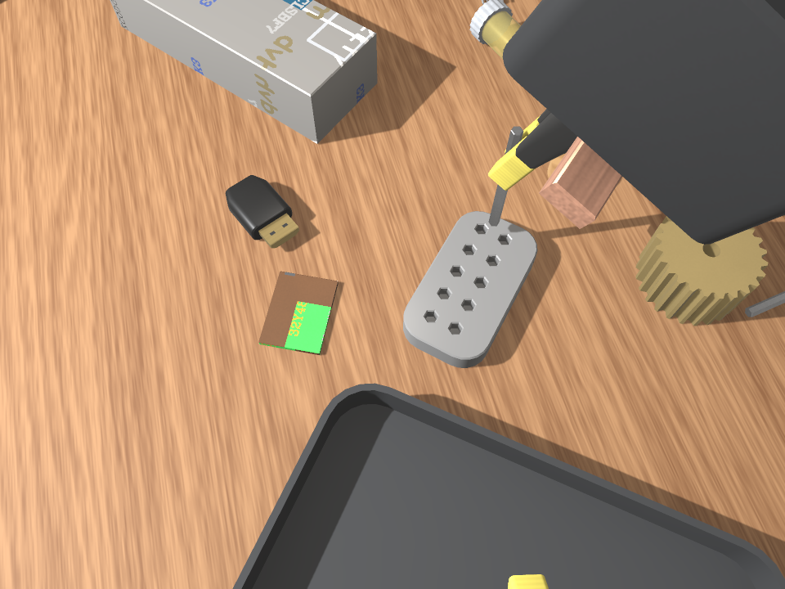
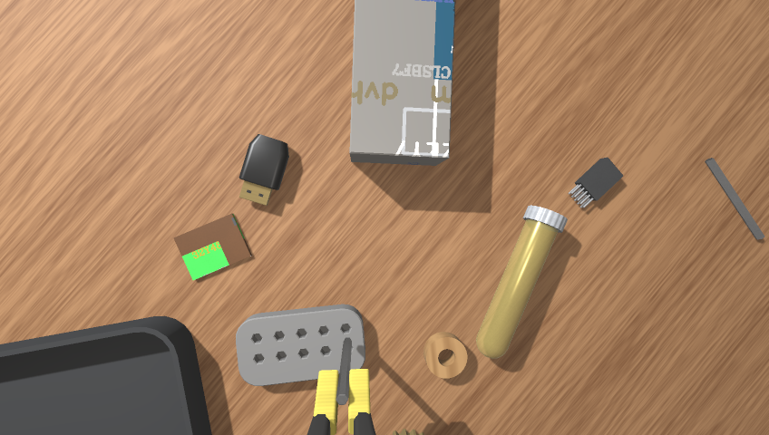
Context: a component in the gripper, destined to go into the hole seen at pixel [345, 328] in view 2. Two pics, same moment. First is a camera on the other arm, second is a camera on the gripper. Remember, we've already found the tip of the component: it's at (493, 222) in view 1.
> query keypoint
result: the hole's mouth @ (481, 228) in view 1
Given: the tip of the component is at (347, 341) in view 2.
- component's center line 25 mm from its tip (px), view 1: (503, 185)
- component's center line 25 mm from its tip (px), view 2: (345, 362)
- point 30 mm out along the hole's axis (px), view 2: (343, 352)
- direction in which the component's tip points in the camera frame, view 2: [-0.07, -0.02, 1.00]
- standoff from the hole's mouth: 7 mm
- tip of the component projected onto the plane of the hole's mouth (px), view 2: (348, 336)
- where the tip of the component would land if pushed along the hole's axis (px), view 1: (491, 231)
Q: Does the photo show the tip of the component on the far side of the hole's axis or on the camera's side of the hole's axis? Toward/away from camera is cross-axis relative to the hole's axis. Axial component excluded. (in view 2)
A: far side
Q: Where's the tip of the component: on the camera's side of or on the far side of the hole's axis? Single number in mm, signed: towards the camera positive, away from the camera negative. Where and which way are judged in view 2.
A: -4
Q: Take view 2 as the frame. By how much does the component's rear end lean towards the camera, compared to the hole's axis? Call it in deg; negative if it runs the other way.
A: 0
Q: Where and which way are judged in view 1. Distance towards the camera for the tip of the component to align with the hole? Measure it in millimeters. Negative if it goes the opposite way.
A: 0
